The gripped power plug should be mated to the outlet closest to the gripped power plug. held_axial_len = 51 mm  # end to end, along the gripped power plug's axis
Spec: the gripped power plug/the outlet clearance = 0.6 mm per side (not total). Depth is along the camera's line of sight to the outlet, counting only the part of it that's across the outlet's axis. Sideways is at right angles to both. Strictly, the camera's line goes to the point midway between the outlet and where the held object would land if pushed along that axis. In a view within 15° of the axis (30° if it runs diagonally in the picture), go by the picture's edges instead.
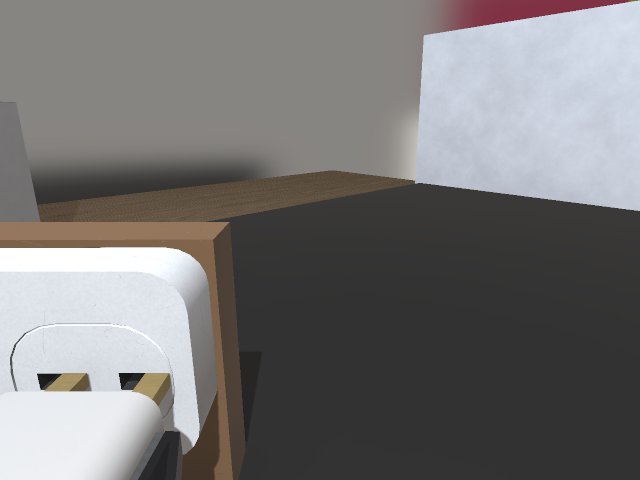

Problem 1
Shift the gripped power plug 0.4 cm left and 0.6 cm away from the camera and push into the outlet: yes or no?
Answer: Yes. It's already straight, so go ahead.
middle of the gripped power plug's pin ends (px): (118, 378)
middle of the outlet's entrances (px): (93, 381)
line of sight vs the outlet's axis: 44°
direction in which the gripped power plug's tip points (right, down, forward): [0.00, -0.27, 0.96]
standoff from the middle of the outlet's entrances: 0.0 cm
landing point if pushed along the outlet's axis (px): (118, 377)
